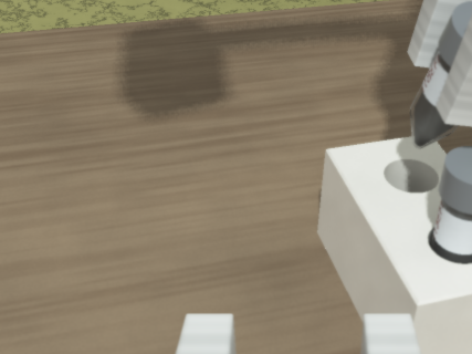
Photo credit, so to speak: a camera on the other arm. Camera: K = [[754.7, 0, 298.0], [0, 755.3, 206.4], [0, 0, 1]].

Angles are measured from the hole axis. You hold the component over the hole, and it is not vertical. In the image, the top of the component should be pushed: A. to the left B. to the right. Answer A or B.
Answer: A
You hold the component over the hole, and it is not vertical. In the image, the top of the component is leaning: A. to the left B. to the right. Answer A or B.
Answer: B
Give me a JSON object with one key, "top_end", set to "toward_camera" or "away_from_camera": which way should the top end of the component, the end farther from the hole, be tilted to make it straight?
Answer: {"top_end": "away_from_camera"}
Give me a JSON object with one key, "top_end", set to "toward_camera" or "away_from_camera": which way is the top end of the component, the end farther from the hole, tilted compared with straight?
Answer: {"top_end": "toward_camera"}
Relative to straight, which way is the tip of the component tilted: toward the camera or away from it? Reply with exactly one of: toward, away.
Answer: away
